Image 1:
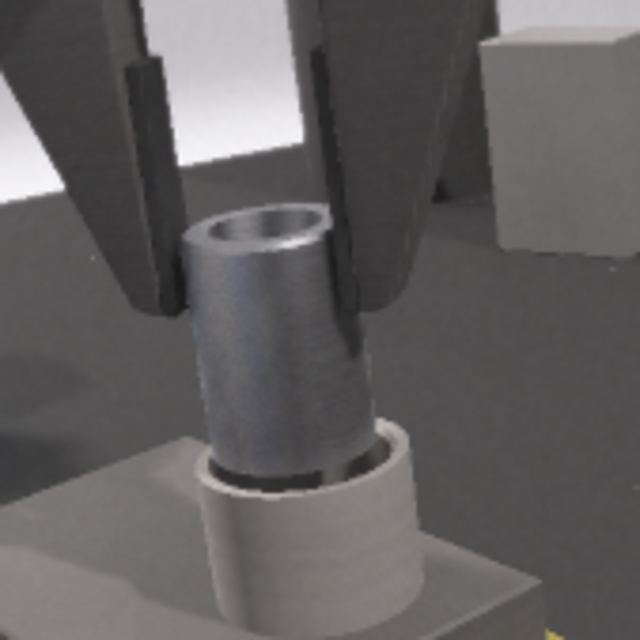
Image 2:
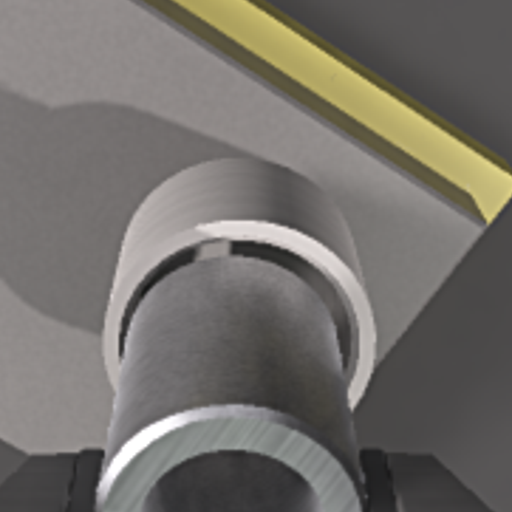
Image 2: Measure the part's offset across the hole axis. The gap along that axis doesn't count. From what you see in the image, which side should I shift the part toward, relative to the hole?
The right

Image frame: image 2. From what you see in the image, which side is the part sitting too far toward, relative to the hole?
The left

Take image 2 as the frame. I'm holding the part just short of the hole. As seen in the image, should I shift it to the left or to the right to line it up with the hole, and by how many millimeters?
To the right, 1 mm
